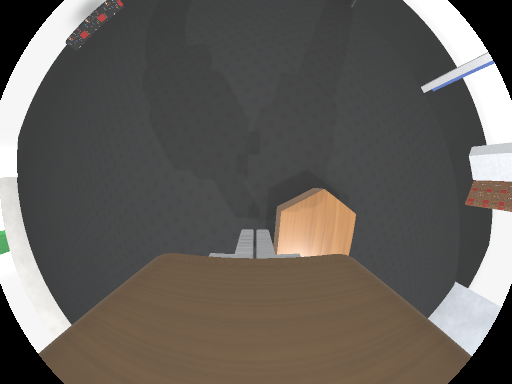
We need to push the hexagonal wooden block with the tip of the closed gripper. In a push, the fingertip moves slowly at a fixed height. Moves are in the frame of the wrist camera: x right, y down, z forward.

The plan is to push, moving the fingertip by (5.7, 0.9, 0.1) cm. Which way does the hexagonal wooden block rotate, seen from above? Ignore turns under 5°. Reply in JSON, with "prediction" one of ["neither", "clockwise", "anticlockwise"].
{"prediction": "anticlockwise"}

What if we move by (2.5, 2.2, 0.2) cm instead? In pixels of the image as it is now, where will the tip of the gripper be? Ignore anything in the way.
(281, 254)

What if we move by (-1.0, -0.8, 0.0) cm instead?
(243, 225)

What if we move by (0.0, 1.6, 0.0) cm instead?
(255, 249)
